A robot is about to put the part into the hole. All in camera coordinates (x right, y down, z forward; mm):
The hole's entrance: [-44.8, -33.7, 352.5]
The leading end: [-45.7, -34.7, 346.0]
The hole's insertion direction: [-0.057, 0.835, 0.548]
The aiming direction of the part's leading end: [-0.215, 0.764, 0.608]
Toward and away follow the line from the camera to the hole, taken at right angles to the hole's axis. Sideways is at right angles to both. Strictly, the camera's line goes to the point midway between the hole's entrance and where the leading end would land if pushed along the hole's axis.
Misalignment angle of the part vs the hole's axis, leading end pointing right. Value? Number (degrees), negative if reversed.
-9
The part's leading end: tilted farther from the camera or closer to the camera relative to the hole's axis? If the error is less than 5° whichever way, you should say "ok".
farther
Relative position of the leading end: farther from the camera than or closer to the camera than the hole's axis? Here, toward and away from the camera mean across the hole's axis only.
closer
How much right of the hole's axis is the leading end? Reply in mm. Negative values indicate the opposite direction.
-2
